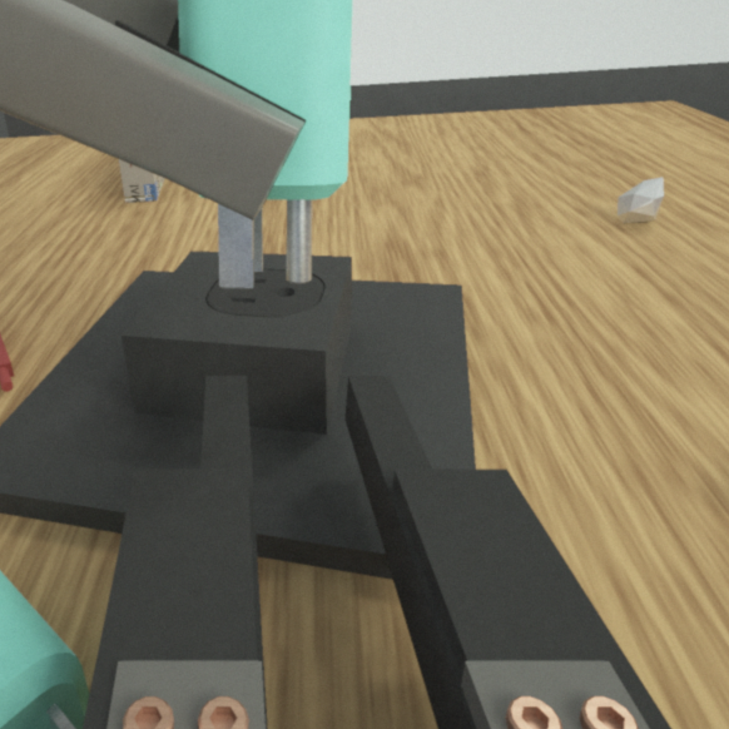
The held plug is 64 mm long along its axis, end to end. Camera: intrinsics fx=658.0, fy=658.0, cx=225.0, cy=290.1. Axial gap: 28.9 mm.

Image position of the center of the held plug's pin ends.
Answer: (268, 280)
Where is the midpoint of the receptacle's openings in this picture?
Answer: (265, 291)
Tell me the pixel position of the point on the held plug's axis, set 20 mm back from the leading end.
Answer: (268, 177)
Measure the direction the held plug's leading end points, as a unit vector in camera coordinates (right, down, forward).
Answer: [0.02, 0.97, 0.26]
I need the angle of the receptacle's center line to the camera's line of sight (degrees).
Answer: 64
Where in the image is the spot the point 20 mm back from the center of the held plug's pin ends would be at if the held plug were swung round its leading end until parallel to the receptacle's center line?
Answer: (262, 181)
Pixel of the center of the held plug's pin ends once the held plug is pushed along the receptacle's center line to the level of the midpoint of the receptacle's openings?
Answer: (275, 403)
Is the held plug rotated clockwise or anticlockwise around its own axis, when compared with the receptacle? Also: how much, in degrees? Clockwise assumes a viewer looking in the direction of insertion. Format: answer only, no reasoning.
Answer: 6 degrees anticlockwise
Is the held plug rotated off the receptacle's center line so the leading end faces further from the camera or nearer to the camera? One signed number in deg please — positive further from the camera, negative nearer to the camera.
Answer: -11
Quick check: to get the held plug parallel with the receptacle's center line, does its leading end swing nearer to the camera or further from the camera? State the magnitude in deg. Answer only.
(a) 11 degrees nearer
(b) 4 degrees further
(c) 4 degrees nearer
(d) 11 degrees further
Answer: d
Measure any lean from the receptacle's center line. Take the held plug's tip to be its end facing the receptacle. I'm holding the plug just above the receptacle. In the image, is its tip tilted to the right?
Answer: No
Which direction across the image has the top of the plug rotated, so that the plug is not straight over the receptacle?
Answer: Right
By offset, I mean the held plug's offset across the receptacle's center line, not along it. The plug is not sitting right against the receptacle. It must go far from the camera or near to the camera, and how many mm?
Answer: Far from the camera, by 54.7 mm.
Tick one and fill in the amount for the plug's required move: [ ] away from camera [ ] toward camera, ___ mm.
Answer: Away from camera, 54.7 mm
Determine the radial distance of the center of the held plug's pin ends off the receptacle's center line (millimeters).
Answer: 54.7
